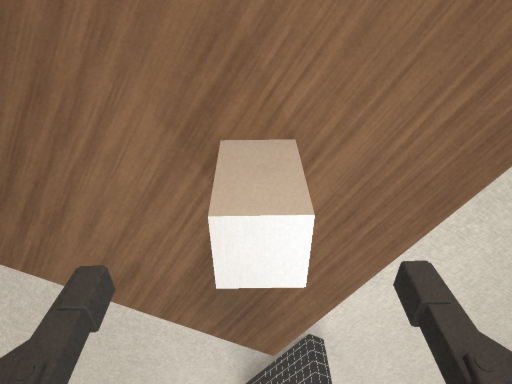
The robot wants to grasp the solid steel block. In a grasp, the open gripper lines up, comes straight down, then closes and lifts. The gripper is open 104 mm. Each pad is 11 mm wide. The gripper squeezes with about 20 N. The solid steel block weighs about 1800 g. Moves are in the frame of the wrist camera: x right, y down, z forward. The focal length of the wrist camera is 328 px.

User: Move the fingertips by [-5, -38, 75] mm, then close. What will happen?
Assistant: It swings in the fingers, since they grip too far from its center of mass.

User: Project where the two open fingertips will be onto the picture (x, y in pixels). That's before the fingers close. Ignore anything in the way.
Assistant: [158, 180] and [333, 178]
